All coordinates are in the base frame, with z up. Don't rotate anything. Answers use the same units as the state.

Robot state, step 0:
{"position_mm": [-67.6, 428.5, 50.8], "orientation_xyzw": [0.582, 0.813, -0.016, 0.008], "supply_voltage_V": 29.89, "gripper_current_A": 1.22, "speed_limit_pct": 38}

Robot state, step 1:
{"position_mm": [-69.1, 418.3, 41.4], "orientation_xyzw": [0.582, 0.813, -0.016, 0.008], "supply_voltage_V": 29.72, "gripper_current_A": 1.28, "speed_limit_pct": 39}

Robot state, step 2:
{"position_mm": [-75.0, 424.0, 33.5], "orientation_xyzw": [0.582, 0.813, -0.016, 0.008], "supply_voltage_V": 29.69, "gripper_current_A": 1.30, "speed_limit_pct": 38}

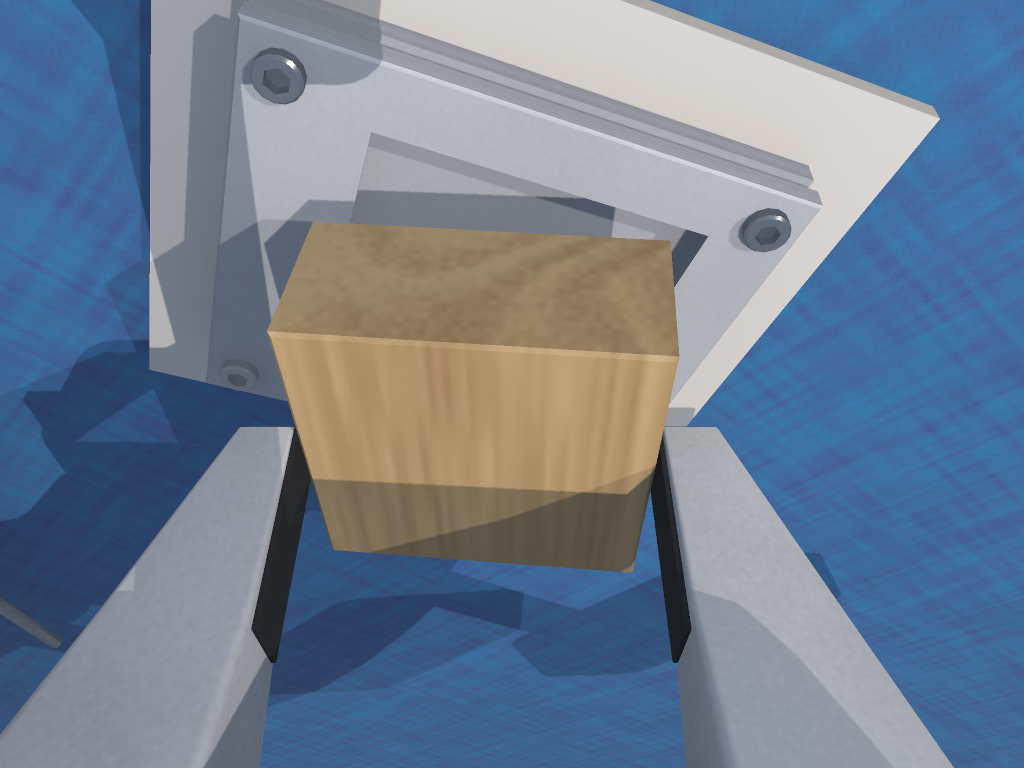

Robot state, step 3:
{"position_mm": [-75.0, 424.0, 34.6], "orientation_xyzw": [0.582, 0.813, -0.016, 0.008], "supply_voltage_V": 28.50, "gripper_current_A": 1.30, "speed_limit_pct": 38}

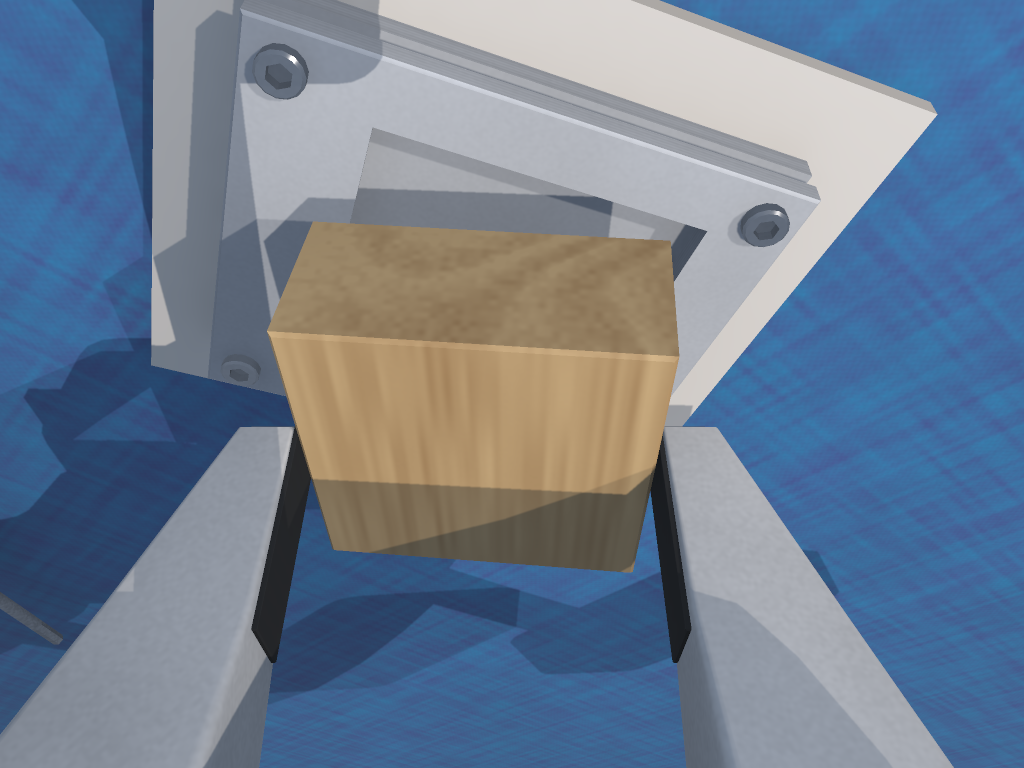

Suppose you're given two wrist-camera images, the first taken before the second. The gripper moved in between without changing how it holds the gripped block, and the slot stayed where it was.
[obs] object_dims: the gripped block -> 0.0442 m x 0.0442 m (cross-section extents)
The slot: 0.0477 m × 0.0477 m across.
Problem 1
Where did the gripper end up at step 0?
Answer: [-67.6, 428.5, 50.8]

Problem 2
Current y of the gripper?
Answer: 424.0

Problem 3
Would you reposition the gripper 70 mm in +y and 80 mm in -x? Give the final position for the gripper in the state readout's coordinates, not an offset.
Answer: [-155.0, 494.0, 34.6]
